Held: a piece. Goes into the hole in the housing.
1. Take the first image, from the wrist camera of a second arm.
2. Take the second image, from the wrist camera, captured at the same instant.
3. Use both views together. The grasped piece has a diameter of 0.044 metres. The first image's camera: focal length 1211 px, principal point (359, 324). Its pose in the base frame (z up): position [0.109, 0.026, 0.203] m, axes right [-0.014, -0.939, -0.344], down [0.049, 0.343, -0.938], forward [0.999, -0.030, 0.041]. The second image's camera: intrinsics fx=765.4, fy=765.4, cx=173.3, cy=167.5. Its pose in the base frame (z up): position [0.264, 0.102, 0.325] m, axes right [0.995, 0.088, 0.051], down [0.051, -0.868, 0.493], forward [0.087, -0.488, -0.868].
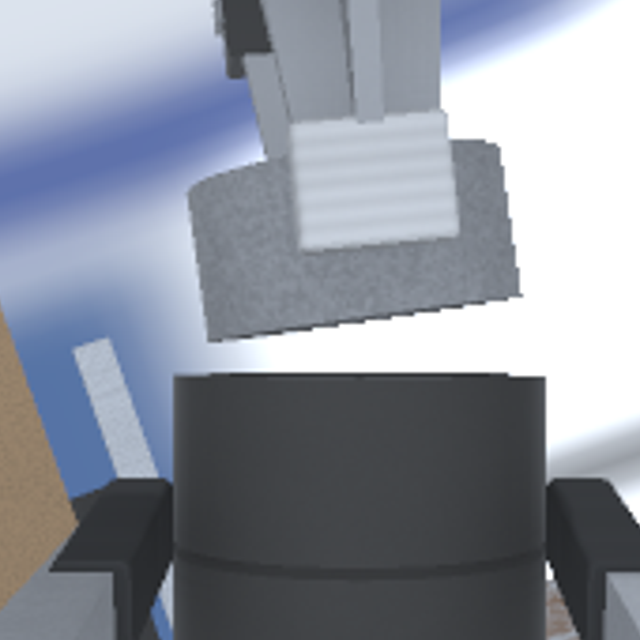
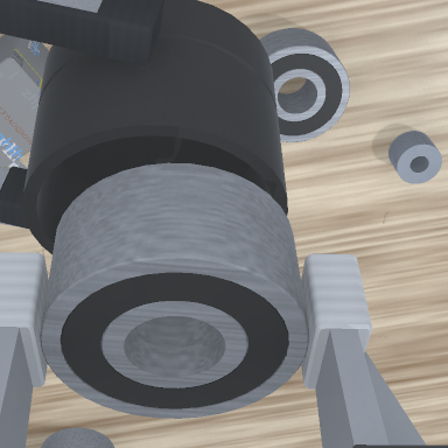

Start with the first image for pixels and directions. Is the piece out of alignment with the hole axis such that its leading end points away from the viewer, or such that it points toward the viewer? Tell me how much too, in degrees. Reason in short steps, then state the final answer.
If it were straight, the piece would be seen about 92° from end-on
It's seen about 91° from end-on
Its tail end leans 92 - 91 = 1° toward the viewer, so its leading end points away from the viewer
Answer: away, 1°

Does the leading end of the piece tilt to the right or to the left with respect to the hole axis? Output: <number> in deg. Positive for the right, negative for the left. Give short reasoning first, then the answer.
Leading end at (365, 320)
10 mm back along its center line: (355, 249)
If it were straight, that would be at (365, 248)
The difference has a component of 10.2 px to the left
At about 7.16 px/mm, that's 10.2 / 7.16 = 1.4 mm
Its tail end leans asin(1.4 / 10) = 8° that way, so its leading end points to the right
Answer: 8

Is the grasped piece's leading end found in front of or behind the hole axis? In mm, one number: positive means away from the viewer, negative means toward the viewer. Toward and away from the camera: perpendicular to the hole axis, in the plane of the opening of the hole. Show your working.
The first image: leading end at (365, 320), hole at (359, 374)
The second image: leading end at (174, 253), hole at (155, 216)
Let g be the gap along the axis, d the offset away from the first image's camera, and s the offset to the right in the first image
s ≈ 0.8 mm
In the first image it looks 7.6 mm out along the axis: 1.0 g + 0.01 d = 7.6
In the second image it looks 3.7 mm across the axis (right is positive): 1.0 d - 0.08 s = 3.7
Solving: g = 7.6 mm, d = 3.8 mm
Answer: 3.8

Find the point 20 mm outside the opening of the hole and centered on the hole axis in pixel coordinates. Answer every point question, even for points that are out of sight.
(359, 228)

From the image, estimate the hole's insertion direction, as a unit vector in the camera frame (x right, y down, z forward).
[0.00, 1.00, -0.03]

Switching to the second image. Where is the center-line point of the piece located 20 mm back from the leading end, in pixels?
(174, 343)

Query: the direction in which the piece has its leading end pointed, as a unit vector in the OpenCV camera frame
[0.00, -0.66, 0.75]

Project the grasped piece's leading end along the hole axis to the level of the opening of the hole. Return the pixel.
(174, 220)

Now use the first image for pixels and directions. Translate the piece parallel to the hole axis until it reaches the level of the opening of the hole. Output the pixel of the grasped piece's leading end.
(365, 374)

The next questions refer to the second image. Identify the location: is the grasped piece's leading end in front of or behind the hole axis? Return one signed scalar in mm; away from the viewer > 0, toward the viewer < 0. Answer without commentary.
1.2

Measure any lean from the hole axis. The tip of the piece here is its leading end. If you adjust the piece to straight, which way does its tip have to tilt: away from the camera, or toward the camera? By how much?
Toward the camera, 8 degrees

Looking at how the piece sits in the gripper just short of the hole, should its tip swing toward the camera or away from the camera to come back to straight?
Its tip should swing 8° toward the camera.

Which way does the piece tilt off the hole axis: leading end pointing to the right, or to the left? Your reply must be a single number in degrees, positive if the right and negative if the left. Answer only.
0
